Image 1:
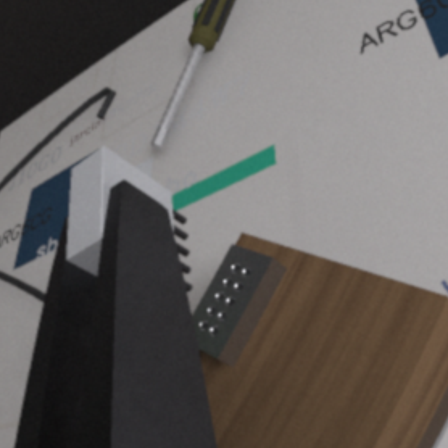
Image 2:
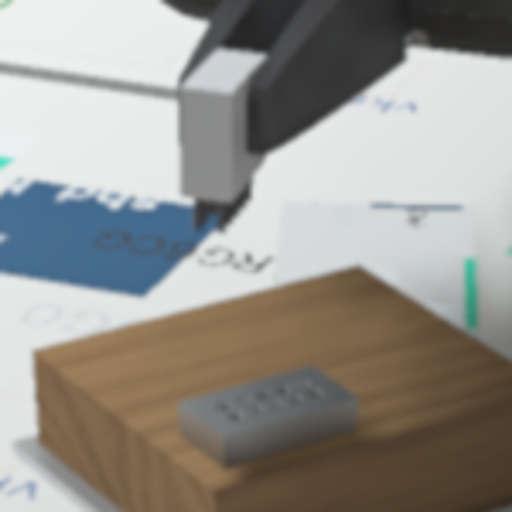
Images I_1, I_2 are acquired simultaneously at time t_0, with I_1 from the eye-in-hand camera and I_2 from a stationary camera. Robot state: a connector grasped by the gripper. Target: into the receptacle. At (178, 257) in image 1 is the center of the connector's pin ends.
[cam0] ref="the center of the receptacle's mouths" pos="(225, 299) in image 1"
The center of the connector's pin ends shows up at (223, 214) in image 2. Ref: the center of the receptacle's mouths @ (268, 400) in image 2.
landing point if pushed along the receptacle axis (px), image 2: (228, 372)
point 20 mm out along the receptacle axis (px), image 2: (266, 316)
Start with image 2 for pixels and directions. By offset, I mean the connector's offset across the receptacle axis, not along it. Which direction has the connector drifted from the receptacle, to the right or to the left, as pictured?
It has drifted to the left.
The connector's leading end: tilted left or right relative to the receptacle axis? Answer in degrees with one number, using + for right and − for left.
-2
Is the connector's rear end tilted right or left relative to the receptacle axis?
right
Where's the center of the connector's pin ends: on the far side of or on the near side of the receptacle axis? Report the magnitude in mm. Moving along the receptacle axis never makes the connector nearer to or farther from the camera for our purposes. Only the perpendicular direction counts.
13.7 mm to the far side
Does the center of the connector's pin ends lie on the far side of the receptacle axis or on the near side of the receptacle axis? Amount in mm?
13.7 mm to the far side
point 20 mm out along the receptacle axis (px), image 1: (184, 271)
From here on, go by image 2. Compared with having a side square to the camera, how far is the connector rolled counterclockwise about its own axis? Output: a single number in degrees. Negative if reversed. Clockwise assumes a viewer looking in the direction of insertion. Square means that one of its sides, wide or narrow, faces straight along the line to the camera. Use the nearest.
-17
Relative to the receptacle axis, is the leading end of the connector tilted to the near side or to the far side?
near side
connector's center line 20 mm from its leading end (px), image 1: (122, 223)
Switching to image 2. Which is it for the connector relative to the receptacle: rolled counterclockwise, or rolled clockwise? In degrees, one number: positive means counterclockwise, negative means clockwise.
42
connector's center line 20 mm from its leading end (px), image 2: (223, 124)
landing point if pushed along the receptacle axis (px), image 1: (261, 314)
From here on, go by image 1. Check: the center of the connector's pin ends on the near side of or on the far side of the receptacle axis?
near side
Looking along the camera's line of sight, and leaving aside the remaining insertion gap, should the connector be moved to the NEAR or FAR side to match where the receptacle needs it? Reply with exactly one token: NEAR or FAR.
FAR
